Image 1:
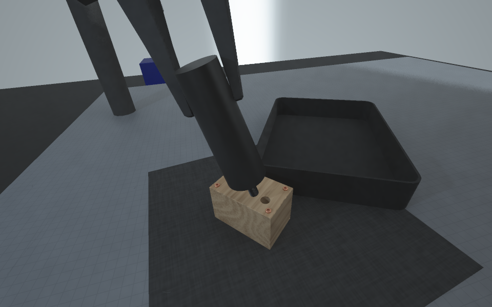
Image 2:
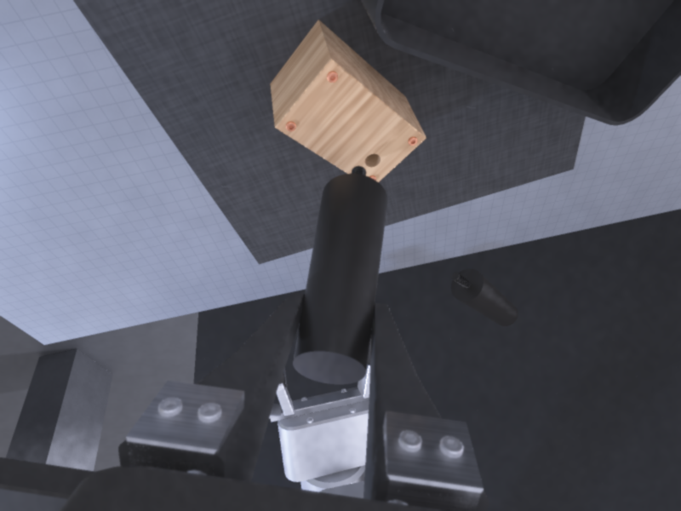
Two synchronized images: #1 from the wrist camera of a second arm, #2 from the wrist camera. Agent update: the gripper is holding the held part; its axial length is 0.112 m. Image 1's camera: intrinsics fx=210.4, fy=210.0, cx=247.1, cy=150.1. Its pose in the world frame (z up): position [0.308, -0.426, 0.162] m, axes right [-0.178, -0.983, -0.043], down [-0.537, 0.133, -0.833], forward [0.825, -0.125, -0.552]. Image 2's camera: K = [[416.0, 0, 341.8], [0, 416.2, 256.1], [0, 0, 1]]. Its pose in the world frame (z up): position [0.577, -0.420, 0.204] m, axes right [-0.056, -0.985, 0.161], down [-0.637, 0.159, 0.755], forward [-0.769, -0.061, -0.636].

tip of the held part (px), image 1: [254, 193]
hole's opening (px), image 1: [265, 200]
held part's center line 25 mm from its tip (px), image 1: [245, 172]
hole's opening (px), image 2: [372, 160]
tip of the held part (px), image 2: [359, 171]
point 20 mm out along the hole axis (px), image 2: [380, 184]
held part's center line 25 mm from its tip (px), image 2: [354, 203]
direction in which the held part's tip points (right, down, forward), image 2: [0.12, -0.76, 0.64]
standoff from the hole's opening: 9 mm
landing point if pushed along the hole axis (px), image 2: [356, 161]
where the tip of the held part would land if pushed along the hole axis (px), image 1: [254, 200]

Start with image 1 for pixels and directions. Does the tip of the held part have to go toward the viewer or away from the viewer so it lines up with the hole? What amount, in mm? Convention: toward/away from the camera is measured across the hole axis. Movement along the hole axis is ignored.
1 mm away

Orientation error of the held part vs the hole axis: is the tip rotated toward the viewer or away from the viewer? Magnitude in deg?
3 degrees away

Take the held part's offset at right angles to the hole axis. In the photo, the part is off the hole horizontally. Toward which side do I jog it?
The right side

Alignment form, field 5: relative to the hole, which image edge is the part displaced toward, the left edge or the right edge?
Left edge

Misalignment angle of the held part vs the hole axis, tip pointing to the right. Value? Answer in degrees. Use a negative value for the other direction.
16

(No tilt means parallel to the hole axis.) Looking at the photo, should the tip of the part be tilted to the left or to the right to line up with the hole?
To the left.

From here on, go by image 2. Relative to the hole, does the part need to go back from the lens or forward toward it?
Back from the lens, 3 mm.

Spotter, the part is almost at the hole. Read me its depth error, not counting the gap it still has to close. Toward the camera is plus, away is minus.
+3 mm

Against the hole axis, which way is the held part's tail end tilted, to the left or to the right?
left
